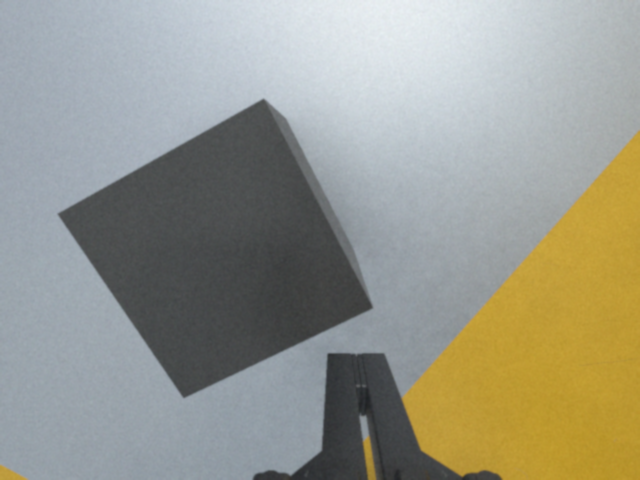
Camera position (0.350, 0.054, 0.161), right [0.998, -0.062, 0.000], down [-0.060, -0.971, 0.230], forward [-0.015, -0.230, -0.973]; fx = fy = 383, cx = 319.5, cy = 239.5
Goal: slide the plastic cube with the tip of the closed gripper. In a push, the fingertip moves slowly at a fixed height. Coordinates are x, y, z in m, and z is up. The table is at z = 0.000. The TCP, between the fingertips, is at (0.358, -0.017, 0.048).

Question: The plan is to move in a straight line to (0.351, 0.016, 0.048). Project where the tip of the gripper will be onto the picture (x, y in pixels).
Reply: (329, 275)

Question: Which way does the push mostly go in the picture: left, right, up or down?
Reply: up

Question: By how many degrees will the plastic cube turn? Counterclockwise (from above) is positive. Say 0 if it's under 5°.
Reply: 17
